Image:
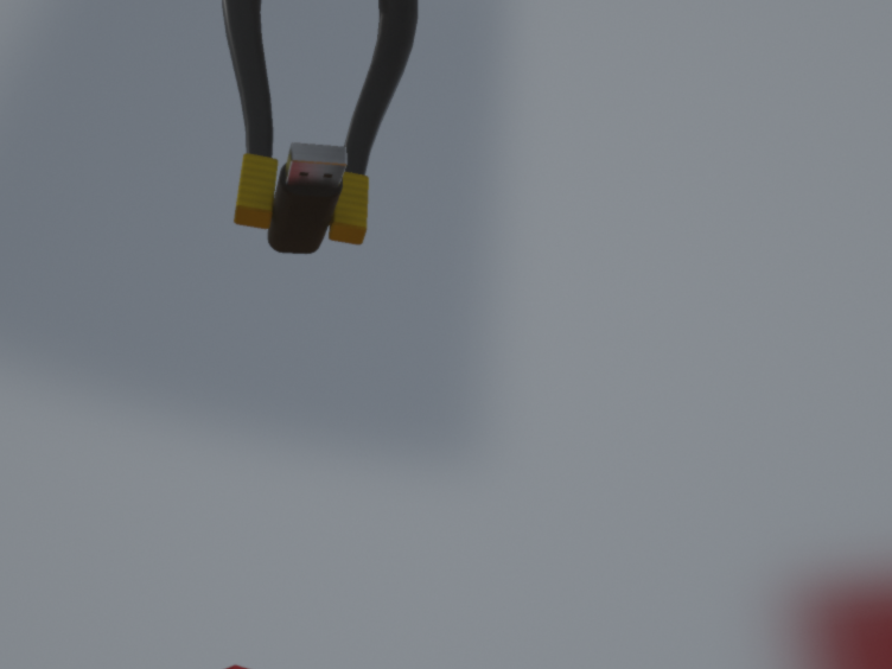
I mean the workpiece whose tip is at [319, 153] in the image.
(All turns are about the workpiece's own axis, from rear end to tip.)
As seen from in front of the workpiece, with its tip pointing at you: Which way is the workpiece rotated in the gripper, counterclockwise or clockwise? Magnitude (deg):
Counterclockwise, 7°
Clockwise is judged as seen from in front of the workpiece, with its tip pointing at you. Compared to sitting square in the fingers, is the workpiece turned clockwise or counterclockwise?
Counterclockwise
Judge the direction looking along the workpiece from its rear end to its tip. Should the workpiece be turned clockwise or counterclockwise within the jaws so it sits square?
Counterclockwise
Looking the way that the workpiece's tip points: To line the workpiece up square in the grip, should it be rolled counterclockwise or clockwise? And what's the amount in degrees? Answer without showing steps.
Counterclockwise, 7°
